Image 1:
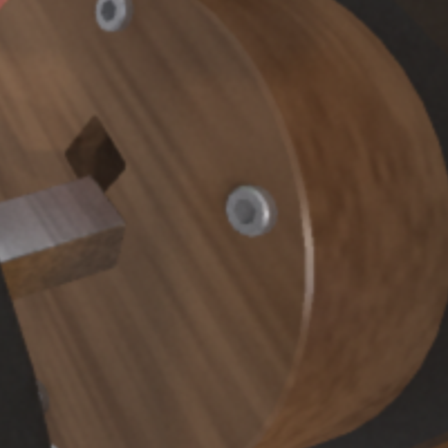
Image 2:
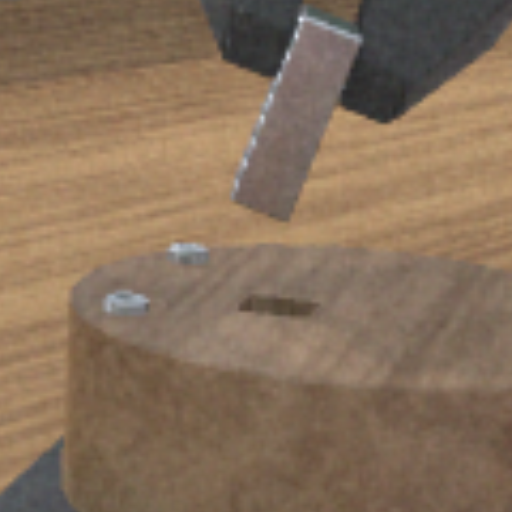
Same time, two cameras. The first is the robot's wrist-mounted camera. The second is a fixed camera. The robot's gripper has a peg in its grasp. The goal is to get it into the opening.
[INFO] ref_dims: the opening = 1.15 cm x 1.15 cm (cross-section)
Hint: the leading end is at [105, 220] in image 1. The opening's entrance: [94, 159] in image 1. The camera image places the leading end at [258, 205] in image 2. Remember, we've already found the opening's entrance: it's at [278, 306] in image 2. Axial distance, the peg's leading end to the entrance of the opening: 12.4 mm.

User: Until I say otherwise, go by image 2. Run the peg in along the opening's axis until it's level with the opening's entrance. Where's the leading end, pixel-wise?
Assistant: [253, 279]

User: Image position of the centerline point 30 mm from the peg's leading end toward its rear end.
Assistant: [328, 32]

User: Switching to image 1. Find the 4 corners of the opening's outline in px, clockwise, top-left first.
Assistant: [95, 112], [128, 166], [92, 205], [63, 153]

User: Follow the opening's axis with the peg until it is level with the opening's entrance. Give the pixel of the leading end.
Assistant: [167, 211]

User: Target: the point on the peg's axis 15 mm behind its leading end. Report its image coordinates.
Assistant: [13, 249]

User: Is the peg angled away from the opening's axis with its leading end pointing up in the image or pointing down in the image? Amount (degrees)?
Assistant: up, 9 degrees

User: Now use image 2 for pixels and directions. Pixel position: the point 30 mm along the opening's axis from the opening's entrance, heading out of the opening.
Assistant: [293, 116]

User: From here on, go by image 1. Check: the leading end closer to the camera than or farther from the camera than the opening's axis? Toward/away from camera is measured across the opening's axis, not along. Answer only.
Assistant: closer

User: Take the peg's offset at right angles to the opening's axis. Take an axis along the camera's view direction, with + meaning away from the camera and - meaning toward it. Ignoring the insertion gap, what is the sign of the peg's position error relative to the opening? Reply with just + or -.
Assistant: -

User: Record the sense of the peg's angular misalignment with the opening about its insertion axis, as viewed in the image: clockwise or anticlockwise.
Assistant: anticlockwise

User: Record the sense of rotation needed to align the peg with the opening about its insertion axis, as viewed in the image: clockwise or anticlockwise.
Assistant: clockwise

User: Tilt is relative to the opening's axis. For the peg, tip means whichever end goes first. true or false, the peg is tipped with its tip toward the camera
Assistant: true

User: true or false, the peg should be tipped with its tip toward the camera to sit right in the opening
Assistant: false
